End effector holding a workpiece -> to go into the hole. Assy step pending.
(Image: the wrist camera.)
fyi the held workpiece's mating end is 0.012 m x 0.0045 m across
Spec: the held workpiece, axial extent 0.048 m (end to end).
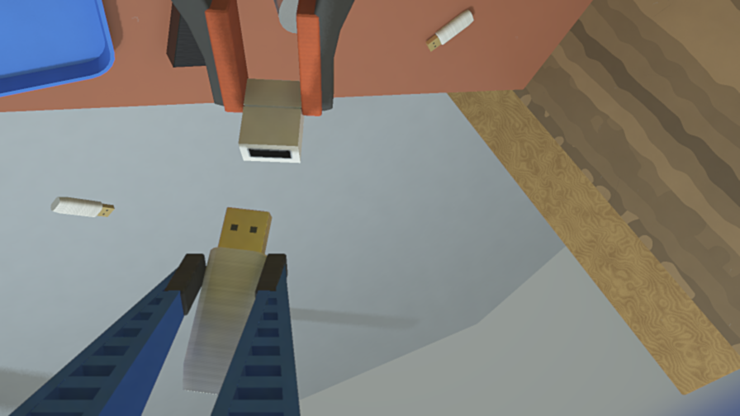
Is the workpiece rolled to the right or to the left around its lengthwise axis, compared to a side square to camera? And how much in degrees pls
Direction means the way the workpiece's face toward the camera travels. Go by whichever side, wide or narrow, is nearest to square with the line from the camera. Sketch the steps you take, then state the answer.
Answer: Across its tip, its midline runs from [228, 209] to [271, 214]
Square to the camera, that would run from [227, 207] to [271, 216]
So it's rolled about 16° to the left
So: 16° left
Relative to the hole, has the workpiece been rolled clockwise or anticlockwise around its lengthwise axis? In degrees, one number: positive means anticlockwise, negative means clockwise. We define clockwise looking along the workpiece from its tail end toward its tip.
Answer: 3
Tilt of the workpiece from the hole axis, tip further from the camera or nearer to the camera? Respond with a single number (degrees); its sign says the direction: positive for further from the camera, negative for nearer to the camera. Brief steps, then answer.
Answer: Tip at [249, 211]
30 mm back along its center line: [226, 320]
If it were straight, that would be at [236, 319]
The difference has a component of 2.2 px further from the camera
At about 0.86 px/mm, that's 2.2 / 0.86 = 2.6 mm
Its tail end leans asin(2.6 / 30) = 5° that way, so its tip points nearer to the camera
So: -5
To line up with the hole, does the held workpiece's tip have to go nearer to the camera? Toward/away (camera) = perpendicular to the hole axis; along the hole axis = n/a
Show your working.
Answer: Tip at [249, 211], hole at [270, 153]
Gap along the axis ≈ 20.8 mm
Pushed straight in, it lands at [258, 147]
Its miss has a component of 4.9 px nearer to the camera
Scale that way ≈ 1.68 px/mm
Offset = 4.9 / 1.68 = 2.9 mm
So: No
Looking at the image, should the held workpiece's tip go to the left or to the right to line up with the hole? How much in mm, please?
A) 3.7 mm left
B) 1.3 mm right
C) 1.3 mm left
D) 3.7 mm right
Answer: D
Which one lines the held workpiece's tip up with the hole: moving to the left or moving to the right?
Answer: Right
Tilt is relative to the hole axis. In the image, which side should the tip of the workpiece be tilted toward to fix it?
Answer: Left
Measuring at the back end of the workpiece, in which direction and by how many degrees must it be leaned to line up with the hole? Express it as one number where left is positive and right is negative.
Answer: -5°
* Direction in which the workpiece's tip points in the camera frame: [0.12, -0.93, 0.35]
